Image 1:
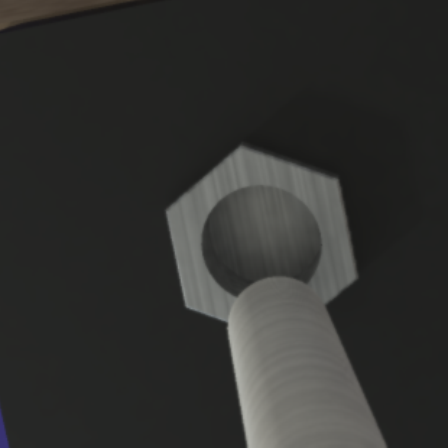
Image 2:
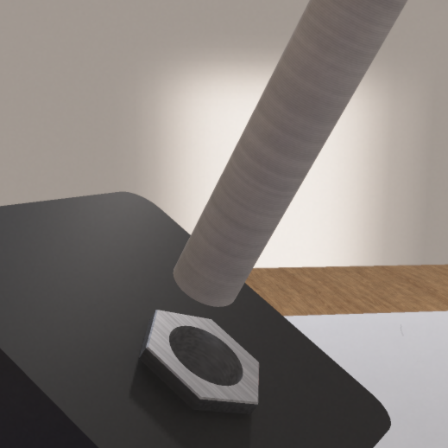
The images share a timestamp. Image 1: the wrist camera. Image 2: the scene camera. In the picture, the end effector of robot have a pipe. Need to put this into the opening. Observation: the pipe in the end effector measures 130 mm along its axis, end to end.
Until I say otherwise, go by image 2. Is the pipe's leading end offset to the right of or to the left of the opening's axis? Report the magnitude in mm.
left, 10 mm
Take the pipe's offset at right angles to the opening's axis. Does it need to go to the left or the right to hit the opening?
right
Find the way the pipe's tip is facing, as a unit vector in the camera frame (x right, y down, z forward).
[-0.43, 0.73, 0.53]
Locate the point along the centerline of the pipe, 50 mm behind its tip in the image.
(297, 112)
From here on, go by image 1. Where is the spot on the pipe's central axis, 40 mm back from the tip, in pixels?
(305, 415)
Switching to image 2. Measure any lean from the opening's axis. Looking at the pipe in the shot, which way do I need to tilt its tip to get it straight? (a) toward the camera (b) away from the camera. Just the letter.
a
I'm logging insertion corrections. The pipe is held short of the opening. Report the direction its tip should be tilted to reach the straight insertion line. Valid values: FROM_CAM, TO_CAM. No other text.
TO_CAM
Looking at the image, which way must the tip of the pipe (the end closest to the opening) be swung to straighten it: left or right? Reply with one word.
left
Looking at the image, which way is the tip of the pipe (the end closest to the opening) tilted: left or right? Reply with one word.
right
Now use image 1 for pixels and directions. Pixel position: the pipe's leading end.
(278, 326)
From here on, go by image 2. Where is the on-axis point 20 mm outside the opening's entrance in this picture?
(246, 296)
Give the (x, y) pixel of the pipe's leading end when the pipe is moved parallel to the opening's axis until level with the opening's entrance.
(173, 330)
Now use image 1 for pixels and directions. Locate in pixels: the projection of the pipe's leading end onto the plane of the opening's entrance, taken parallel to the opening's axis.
(283, 297)
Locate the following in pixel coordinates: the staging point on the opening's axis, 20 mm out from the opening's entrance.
(252, 275)
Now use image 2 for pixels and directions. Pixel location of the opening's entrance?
(206, 354)
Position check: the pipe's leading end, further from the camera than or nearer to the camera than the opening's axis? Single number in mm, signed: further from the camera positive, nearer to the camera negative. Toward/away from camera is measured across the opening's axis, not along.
1
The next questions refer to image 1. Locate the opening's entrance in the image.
(261, 244)
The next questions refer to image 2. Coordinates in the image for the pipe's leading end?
(205, 282)
